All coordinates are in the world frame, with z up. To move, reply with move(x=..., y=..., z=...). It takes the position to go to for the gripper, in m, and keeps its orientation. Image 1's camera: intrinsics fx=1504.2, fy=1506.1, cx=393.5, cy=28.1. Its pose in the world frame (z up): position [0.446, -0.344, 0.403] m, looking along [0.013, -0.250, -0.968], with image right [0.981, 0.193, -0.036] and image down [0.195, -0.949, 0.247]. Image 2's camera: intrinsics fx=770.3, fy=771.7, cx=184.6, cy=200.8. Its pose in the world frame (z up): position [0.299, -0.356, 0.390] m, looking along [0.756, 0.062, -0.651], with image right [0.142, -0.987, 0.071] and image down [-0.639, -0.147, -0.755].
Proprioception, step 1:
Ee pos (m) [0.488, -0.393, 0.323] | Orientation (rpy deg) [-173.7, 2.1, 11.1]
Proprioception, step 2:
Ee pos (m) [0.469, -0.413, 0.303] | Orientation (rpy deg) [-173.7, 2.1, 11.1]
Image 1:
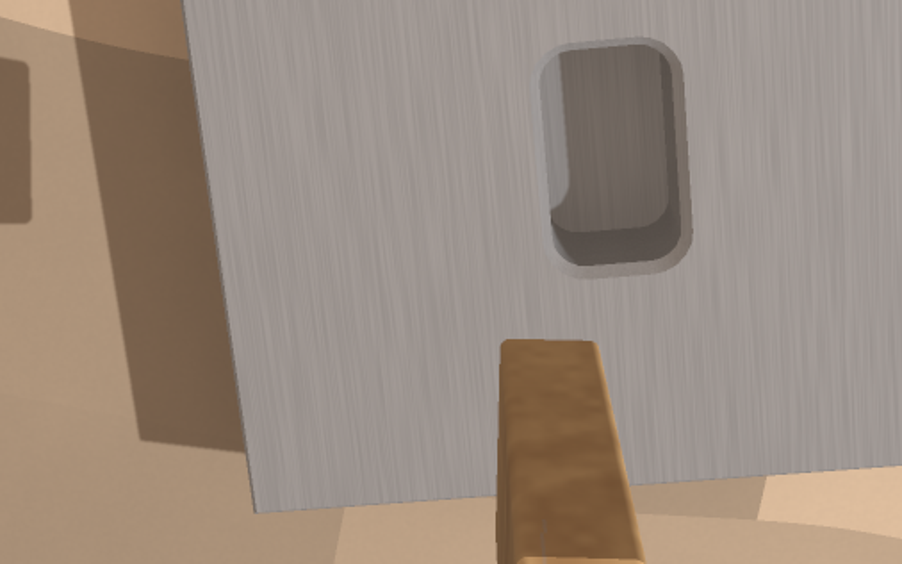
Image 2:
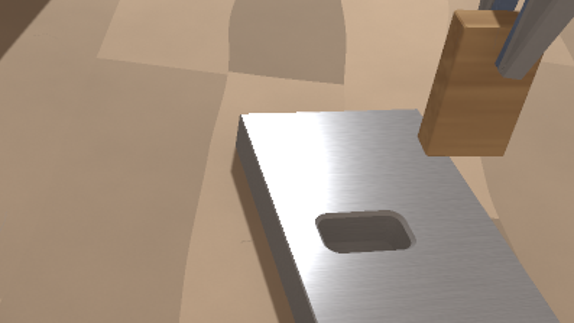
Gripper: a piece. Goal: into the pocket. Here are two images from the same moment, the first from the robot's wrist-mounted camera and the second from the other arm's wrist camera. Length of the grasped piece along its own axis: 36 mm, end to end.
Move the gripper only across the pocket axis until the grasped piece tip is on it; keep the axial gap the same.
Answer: move(x=0.476, y=-0.398, z=0.303)
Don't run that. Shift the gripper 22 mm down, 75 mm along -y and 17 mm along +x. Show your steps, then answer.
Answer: Now at [0.469, -0.413, 0.303]
Move by [0.017, -0.075, -0.022]
x: 0.469 + 0.017 = 0.486
y: -0.413 - 0.075 = -0.488
z: 0.303 - 0.022 = 0.281
Final answer: move(x=0.486, y=-0.488, z=0.281)
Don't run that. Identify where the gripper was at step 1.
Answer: [0.488, -0.393, 0.323]
